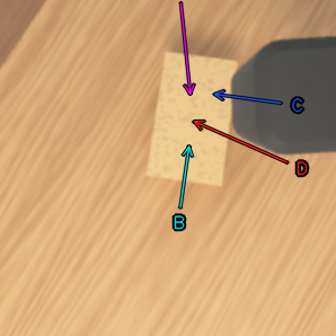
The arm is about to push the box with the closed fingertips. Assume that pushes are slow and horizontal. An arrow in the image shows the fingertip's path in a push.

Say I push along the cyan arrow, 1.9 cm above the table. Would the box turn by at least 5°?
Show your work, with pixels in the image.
The push goes from (180, 207) to (188, 146).
In the image, it goes mostly up.
The center of mass is at (192, 120).
The push's line passes through the center of mass.
Pushing up, through the center of mass, slides it with almost no turn.
Answer: No.
